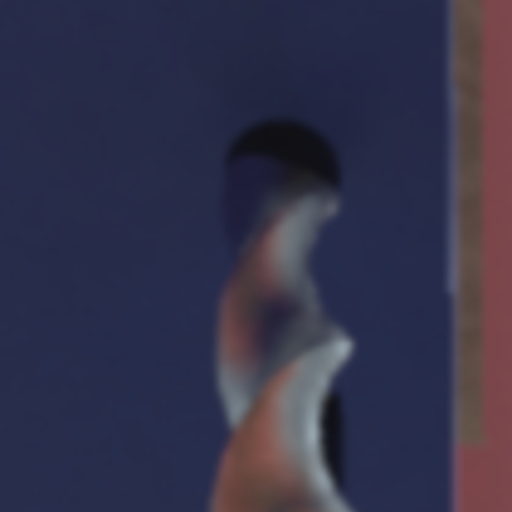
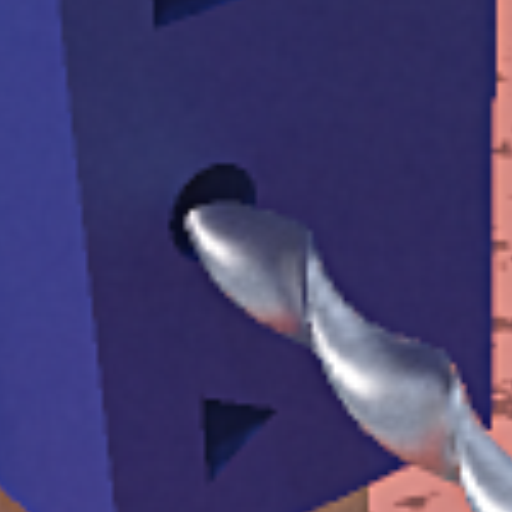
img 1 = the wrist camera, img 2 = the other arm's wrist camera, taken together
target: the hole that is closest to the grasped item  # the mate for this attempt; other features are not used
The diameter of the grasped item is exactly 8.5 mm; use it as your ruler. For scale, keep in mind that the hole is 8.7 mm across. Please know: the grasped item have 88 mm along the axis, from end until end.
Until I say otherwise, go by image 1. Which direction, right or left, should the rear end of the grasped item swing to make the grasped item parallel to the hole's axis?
left
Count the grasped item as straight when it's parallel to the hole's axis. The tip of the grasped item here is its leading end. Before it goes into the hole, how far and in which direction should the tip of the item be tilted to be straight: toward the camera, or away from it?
3° toward the camera
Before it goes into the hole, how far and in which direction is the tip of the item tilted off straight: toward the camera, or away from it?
3° away from the camera
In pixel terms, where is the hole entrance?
[281, 173]
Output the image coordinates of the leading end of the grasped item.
[280, 186]
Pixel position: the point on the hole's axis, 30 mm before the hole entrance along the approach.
[242, 392]
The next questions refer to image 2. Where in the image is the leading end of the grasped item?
[227, 223]
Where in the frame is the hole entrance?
[213, 212]
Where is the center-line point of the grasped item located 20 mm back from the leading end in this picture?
[352, 341]
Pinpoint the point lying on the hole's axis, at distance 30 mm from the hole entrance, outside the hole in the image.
[433, 370]
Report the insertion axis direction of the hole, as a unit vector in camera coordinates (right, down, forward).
[-0.60, -0.55, 0.58]
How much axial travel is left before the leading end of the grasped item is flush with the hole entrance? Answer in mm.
2.1 mm
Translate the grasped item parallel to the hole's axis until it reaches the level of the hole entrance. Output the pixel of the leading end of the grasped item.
[213, 213]
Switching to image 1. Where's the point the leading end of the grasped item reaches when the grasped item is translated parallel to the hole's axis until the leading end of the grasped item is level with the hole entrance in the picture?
[282, 173]
